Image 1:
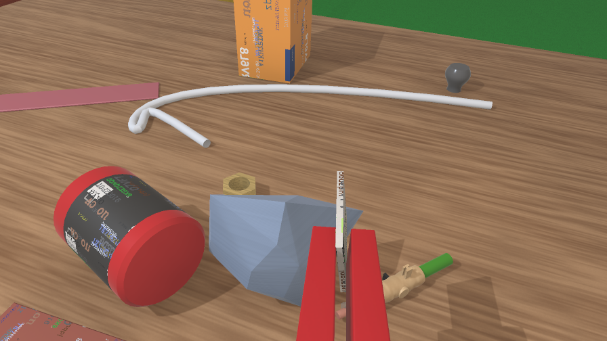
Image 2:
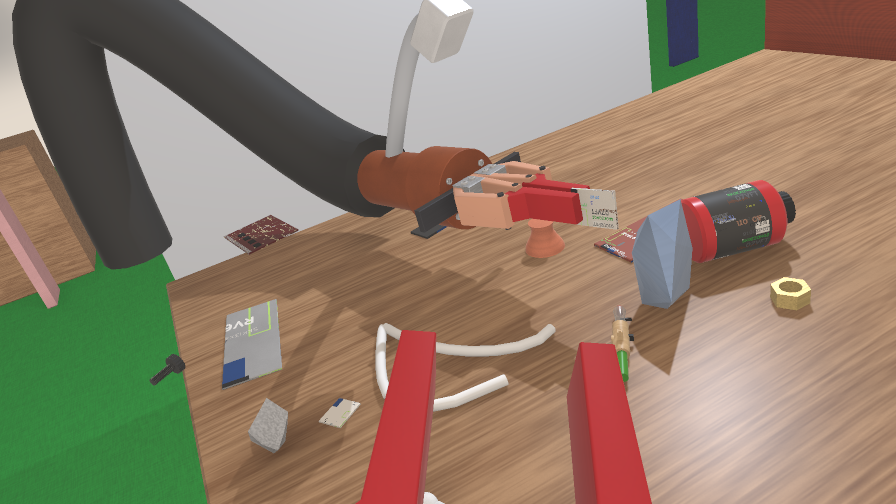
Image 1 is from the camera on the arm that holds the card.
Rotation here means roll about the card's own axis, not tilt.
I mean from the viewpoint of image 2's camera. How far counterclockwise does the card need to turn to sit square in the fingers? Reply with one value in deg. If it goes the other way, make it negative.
8
